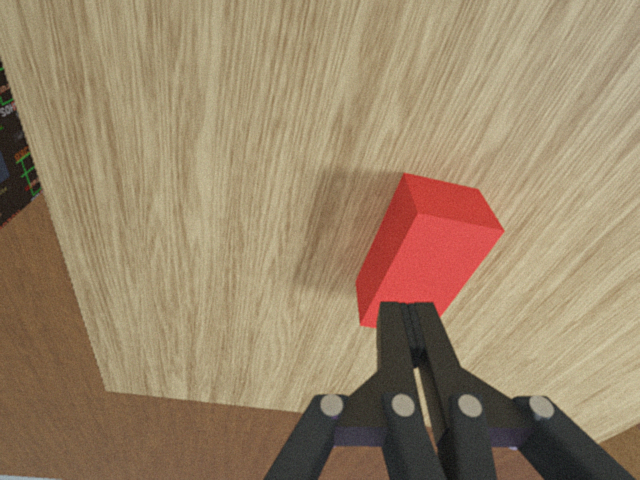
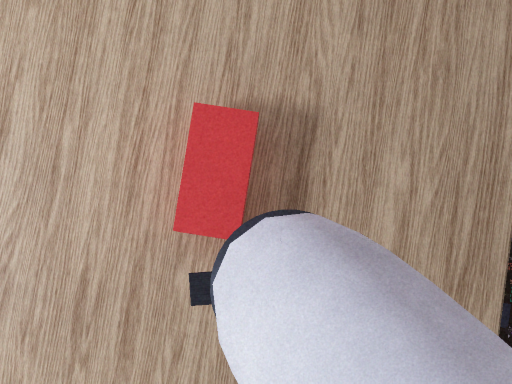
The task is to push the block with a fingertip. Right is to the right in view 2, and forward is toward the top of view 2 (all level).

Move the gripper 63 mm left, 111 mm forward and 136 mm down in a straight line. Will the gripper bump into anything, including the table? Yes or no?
Yes
